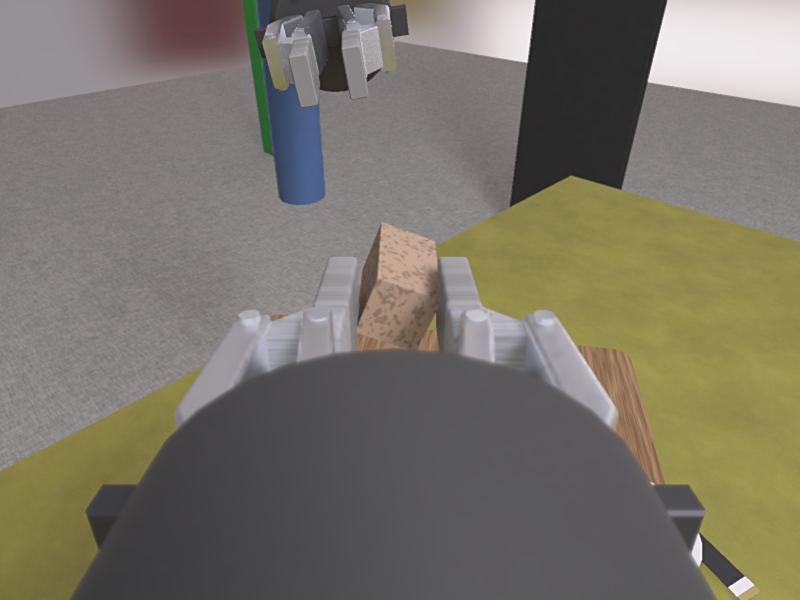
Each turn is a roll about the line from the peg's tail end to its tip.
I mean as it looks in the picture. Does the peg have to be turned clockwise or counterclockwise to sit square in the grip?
counterclockwise

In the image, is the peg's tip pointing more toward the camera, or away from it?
away

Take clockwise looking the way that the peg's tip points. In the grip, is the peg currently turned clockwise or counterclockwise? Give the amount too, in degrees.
21.4° clockwise
